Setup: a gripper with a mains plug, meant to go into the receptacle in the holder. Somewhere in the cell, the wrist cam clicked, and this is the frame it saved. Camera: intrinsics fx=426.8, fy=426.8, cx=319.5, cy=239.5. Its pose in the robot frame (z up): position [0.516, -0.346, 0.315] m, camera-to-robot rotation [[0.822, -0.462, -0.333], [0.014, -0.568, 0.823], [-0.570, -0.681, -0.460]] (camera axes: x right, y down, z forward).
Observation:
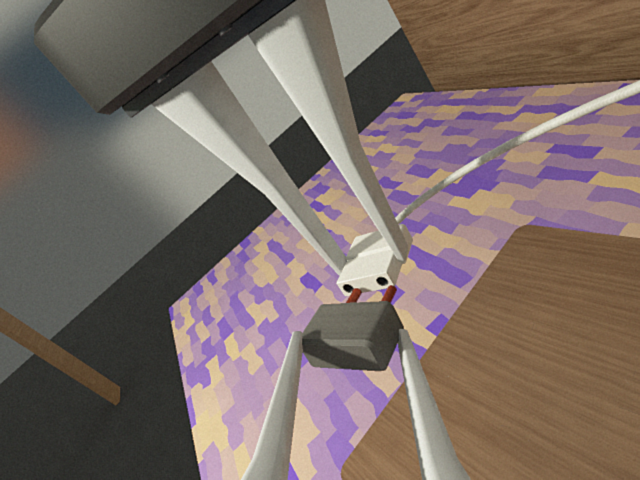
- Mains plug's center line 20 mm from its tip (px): (358,319)
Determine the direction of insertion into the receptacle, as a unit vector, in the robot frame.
[0.30, 0.94, -0.14]
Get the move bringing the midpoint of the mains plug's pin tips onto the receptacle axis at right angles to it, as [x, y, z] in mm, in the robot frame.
[-4.8, 1.9, 2.1]
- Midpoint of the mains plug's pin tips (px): (374,289)
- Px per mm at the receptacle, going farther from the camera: 1.5
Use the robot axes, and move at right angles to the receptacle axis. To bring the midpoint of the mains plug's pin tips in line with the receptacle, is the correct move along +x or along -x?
-x
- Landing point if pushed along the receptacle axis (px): (376,286)
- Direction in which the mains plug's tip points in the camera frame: [0.44, -0.57, 0.69]
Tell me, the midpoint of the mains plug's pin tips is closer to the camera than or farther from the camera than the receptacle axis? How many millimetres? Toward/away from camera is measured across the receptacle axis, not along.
2.1 mm closer
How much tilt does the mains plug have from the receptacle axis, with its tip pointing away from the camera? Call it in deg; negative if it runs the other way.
-3
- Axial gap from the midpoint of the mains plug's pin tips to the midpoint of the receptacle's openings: 2.3 mm
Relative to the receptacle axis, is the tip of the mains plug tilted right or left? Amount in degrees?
6° right
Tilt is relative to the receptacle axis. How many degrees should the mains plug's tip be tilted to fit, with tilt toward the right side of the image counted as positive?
-6°
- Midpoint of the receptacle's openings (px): (364,285)
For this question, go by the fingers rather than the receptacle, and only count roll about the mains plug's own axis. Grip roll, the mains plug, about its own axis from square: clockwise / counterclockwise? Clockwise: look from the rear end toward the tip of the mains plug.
Counterclockwise
